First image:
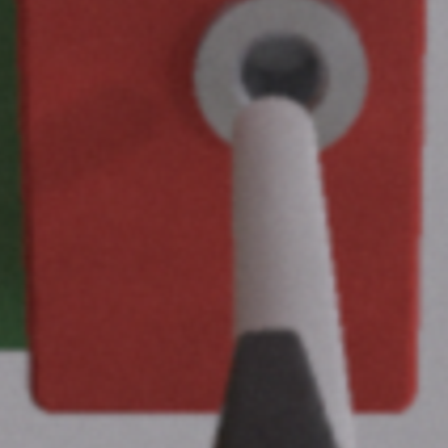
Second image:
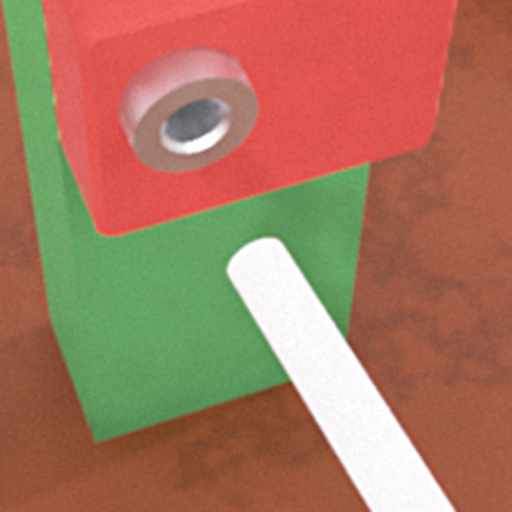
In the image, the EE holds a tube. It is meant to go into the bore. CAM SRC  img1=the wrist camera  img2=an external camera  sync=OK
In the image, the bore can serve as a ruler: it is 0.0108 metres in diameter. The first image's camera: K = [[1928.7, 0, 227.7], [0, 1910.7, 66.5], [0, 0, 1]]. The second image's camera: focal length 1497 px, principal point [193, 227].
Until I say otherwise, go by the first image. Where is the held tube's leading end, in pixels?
[272, 135]
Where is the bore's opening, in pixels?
[281, 77]
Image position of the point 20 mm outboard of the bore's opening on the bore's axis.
[283, 117]
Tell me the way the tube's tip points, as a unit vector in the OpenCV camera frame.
[-0.01, -0.34, 0.94]
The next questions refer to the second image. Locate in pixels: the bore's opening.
[196, 126]
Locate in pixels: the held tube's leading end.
[255, 260]
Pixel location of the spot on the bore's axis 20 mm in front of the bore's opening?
[237, 211]
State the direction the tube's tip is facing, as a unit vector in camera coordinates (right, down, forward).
[-0.43, -0.71, 0.56]
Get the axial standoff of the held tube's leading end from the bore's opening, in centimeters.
2.93
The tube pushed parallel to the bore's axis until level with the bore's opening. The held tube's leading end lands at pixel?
[194, 132]
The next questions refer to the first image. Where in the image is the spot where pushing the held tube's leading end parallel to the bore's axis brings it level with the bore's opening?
[270, 74]
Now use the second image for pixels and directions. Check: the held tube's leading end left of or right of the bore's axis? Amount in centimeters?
0.08 cm left
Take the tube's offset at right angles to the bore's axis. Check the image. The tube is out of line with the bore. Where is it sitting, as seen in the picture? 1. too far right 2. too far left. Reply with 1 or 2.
2
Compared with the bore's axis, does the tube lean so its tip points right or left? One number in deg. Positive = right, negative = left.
-5
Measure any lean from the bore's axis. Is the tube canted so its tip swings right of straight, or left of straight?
Left
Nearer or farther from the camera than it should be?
farther
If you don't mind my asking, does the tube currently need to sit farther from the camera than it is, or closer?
closer
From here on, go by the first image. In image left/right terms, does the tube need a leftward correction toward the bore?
No
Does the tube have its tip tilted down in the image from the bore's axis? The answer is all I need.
No
